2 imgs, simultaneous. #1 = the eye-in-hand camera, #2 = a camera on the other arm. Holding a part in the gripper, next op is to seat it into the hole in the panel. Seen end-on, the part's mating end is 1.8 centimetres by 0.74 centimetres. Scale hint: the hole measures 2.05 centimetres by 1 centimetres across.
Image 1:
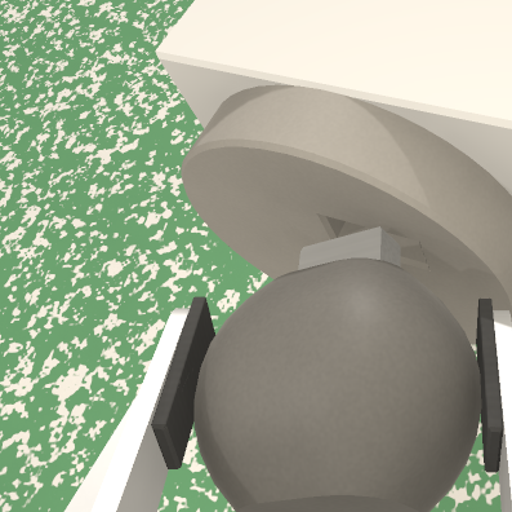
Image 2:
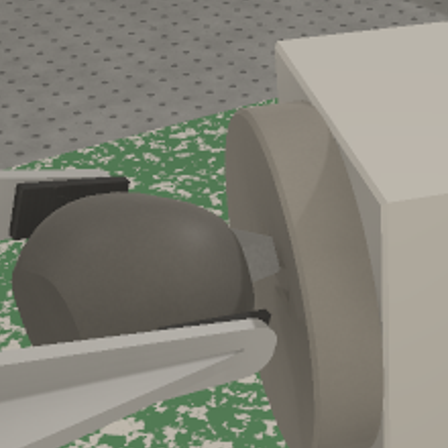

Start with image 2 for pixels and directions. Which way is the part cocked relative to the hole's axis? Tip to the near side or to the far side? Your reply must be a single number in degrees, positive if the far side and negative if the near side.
18.9
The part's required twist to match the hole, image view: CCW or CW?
CW
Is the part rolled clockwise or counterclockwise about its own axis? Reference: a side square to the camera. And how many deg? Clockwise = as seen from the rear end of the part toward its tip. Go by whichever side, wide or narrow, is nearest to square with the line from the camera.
17.5 degrees clockwise
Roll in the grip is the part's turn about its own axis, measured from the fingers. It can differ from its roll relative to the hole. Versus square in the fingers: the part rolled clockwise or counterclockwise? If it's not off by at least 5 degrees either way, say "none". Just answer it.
counterclockwise
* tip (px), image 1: (350, 245)
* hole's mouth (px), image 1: (373, 242)
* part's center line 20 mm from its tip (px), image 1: (343, 345)
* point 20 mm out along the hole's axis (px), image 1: (330, 334)
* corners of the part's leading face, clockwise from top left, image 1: (303, 247), (380, 226), (398, 243), (323, 262)
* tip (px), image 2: (253, 248)
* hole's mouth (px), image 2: (275, 267)
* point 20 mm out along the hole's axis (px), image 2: (180, 283)
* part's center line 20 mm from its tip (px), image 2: (171, 280)
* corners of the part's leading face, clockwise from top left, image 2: (228, 227), (272, 236), (280, 269), (236, 259)
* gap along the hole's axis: 4 mm
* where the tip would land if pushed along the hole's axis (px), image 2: (271, 245)
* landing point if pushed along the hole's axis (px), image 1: (358, 229)
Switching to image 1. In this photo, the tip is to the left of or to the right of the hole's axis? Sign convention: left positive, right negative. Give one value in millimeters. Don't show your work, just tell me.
4
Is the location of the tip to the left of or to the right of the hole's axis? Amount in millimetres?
4 mm left
